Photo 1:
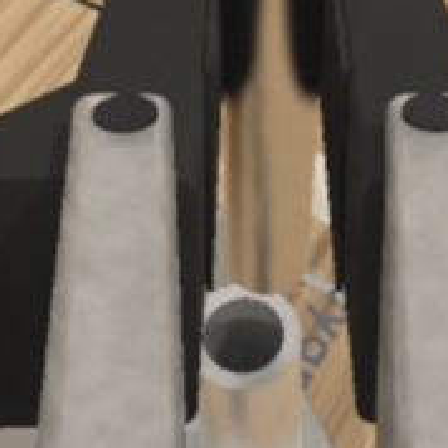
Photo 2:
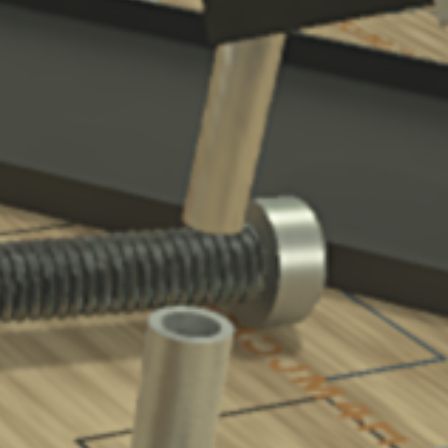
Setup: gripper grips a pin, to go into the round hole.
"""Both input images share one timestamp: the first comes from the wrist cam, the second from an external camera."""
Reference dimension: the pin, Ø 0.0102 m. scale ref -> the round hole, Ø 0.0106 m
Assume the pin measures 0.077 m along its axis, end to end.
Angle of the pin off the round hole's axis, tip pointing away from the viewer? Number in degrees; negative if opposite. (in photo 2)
-1
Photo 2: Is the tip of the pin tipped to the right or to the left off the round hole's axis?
Left
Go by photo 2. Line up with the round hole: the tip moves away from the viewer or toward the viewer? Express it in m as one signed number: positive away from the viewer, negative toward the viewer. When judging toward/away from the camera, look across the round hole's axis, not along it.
-0.003
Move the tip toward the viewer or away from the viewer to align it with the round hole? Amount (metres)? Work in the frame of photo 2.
Toward, 0.003 m
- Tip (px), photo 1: (267, 256)
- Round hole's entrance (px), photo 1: (243, 334)
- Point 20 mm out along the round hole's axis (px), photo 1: (237, 249)
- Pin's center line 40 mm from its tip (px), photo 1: (271, 55)
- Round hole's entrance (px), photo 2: (191, 324)
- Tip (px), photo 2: (212, 222)
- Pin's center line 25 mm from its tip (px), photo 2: (243, 78)
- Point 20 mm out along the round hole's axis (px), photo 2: (208, 215)
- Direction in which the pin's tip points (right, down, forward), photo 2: [-0.11, 0.84, 0.53]
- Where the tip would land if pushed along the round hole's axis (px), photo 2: (197, 317)
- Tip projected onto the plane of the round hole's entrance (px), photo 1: (270, 330)
